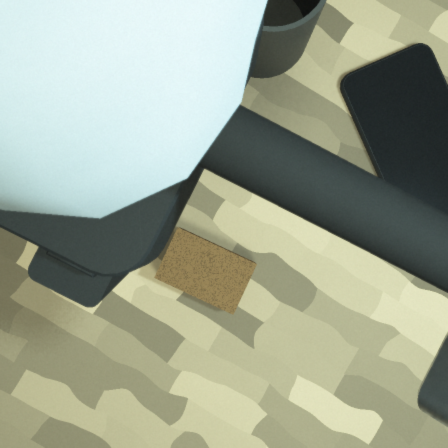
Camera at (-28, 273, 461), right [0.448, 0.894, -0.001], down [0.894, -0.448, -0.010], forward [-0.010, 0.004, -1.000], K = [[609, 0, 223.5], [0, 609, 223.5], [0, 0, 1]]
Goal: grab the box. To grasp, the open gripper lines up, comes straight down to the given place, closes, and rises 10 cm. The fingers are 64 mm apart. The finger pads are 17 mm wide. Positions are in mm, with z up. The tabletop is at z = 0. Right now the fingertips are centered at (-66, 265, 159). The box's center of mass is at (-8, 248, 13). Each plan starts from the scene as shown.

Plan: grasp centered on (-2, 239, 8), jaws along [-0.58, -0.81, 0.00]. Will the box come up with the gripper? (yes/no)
no

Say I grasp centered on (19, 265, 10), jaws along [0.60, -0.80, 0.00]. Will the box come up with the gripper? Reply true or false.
true

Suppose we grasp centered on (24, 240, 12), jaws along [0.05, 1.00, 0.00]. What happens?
It slips out as the fingers close.

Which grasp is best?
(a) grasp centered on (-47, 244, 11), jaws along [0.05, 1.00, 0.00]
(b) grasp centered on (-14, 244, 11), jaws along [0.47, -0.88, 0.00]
(b)

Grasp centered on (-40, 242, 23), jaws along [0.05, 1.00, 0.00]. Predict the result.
A finger catches its edge, and pushes it aside.

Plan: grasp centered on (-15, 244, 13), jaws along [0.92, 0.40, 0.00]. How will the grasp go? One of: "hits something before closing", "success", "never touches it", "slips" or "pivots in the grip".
hits something before closing

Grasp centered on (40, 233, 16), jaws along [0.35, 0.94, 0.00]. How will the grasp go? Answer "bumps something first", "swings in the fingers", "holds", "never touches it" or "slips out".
never touches it

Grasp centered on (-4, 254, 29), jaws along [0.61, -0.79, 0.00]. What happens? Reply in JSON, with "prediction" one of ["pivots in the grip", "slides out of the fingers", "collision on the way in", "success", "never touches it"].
{"prediction": "never touches it"}

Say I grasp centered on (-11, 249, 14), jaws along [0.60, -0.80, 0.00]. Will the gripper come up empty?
No.

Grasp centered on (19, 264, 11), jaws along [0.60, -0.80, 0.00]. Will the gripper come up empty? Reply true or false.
false
